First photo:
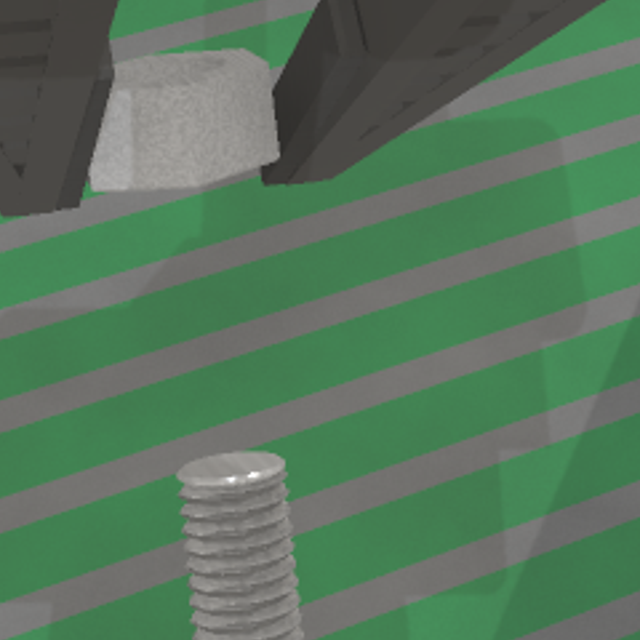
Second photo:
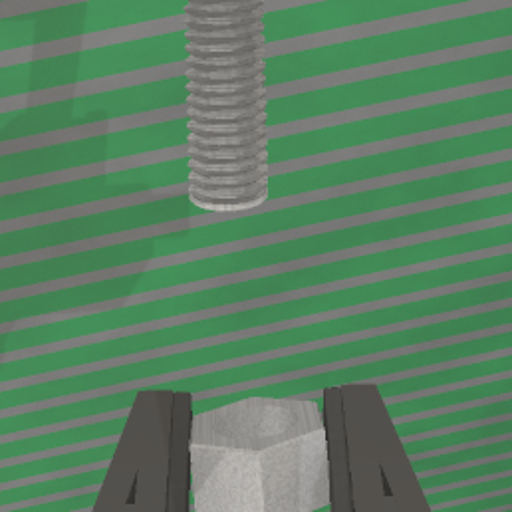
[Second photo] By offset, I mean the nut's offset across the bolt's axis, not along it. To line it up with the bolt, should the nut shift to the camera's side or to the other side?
the other side

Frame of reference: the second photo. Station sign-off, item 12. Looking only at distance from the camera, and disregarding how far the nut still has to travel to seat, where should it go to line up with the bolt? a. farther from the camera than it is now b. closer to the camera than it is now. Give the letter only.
a

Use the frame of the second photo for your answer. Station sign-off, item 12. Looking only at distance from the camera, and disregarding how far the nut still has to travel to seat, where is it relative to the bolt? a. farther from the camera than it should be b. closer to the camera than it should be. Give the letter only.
b

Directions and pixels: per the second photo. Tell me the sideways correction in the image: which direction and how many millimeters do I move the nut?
Left, 2.6 mm

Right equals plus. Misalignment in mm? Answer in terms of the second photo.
2.6 mm

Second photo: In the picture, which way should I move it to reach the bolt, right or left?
left

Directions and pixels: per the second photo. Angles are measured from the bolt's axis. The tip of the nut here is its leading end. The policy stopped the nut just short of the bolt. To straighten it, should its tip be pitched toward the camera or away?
Its tip should be pitched toward the camera.

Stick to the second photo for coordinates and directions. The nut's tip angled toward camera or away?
away

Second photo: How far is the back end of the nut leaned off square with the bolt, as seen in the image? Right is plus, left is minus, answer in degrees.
4°
